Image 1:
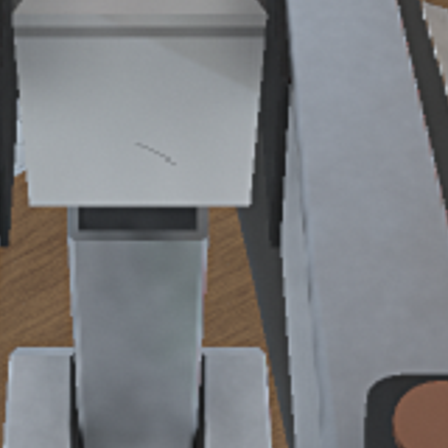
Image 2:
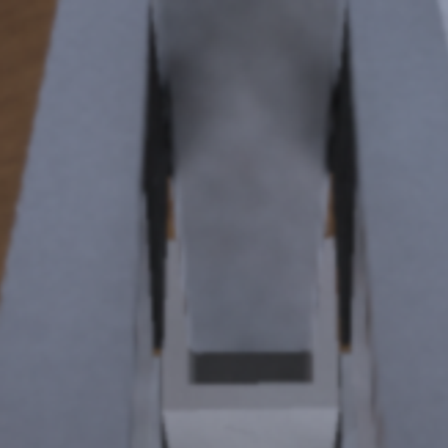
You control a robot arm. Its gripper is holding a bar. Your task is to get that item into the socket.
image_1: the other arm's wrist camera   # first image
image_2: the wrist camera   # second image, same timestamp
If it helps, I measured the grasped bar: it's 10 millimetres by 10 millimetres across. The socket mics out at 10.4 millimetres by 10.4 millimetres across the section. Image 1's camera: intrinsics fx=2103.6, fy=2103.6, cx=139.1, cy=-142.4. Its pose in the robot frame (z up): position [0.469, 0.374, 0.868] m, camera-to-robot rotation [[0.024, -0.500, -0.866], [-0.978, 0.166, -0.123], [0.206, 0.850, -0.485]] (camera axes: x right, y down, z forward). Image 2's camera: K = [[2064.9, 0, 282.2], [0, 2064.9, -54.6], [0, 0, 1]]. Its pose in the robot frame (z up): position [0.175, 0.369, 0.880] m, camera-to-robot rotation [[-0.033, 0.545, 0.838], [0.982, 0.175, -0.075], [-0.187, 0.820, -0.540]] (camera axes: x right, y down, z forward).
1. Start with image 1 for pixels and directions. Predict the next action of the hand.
It's lined up and straight, so guide it straight in.
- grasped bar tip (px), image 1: (138, 177)
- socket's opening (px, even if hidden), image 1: (139, 109)
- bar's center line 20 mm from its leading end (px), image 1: (137, 295)
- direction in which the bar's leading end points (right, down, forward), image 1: [0.00, -0.59, -0.81]
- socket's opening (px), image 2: (249, 322)
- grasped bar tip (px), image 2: (250, 290)
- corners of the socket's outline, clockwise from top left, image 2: (188, 263), (310, 262), (313, 383), (187, 385)
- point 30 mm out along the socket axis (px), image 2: (248, 203)
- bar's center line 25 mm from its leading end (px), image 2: (250, 180)
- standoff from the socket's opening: 10 mm
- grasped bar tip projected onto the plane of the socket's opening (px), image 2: (251, 323)
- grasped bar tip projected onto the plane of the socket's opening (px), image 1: (137, 110)
